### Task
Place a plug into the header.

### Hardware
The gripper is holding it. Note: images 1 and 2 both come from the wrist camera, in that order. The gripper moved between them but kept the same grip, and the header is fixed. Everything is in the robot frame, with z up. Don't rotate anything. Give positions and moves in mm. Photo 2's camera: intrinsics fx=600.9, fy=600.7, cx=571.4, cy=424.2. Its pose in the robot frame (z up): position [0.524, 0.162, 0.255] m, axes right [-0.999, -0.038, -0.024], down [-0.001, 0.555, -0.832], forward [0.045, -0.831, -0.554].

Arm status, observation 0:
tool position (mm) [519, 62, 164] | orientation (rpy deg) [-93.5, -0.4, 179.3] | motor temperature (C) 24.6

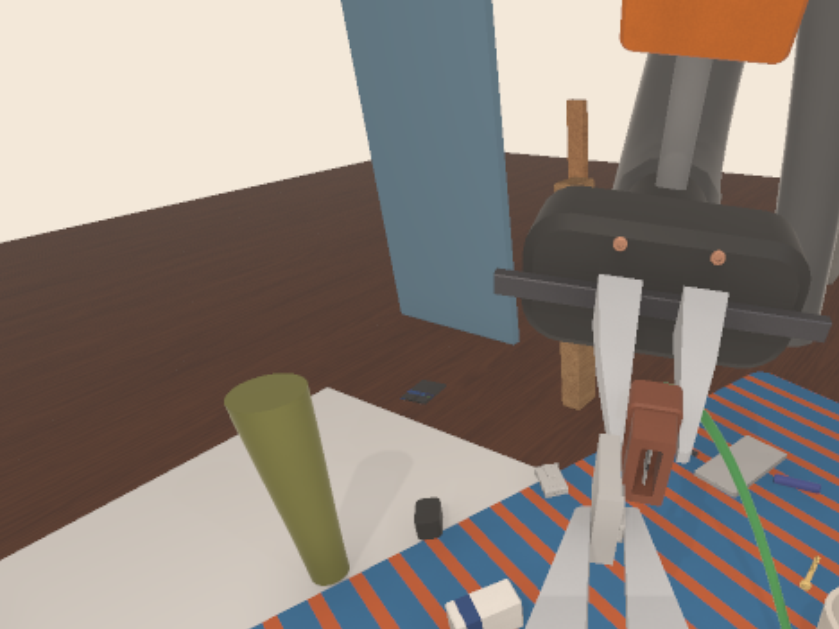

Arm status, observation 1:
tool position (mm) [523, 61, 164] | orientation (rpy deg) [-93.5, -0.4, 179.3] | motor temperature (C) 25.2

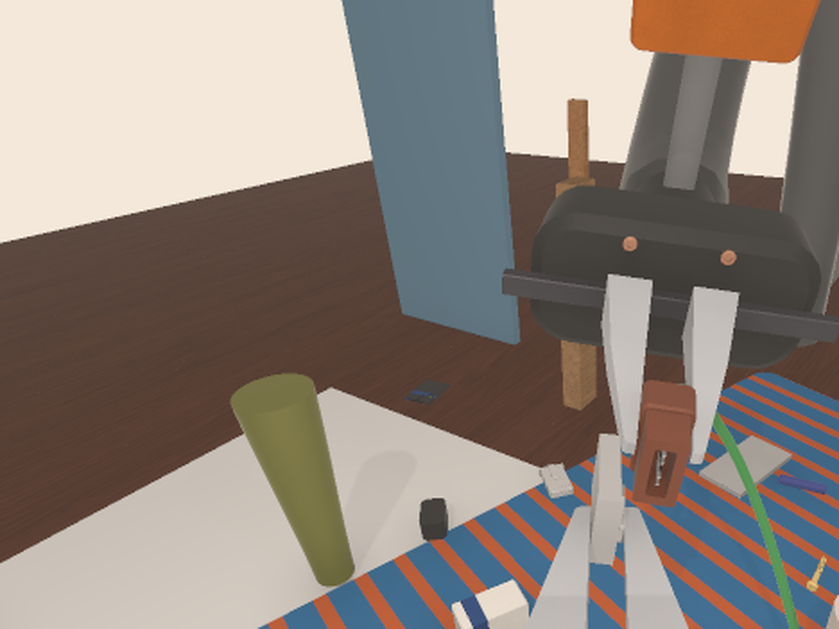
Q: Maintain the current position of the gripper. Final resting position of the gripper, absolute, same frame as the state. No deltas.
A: [523, 61, 164]

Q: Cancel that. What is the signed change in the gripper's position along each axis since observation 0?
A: [4, -1, 0]

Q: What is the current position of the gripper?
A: [523, 61, 164]
